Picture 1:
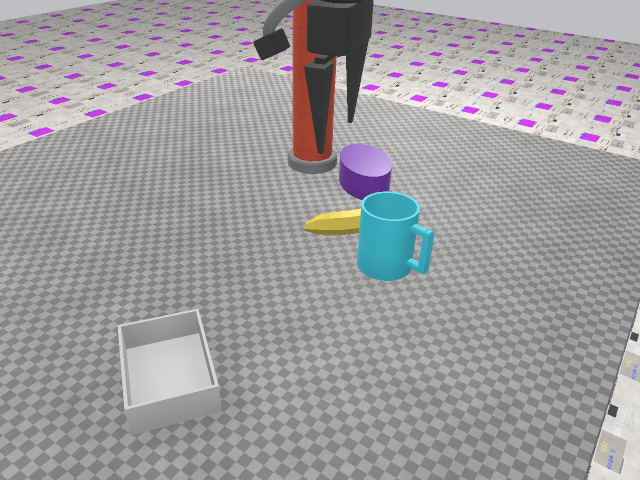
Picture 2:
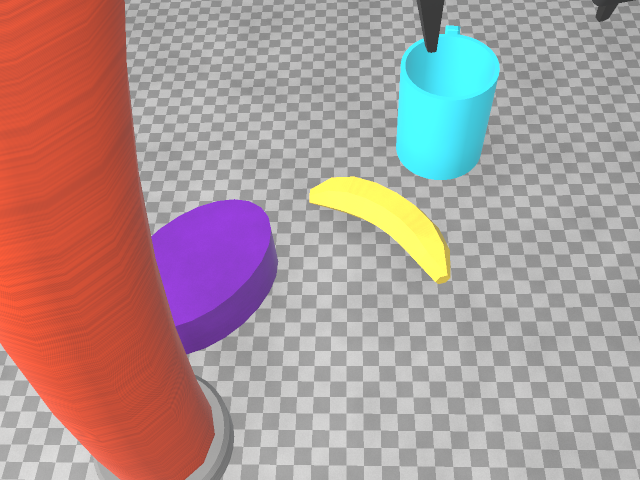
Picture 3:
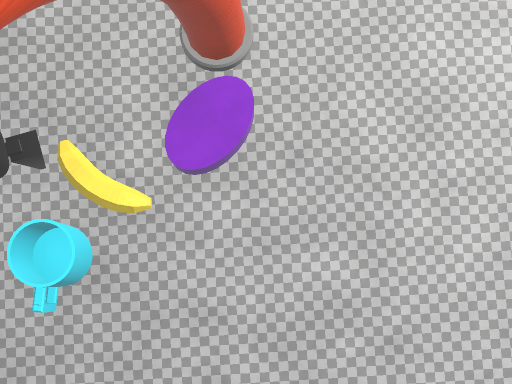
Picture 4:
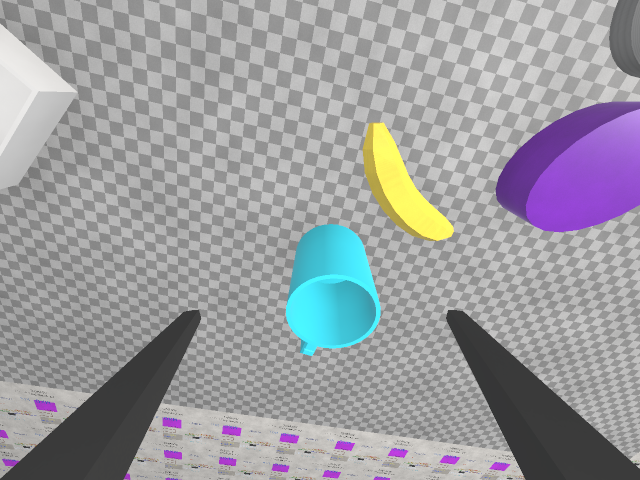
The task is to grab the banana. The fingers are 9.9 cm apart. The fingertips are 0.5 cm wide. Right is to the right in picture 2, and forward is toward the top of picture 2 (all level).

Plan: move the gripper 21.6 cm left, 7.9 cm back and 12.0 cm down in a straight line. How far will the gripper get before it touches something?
All the way
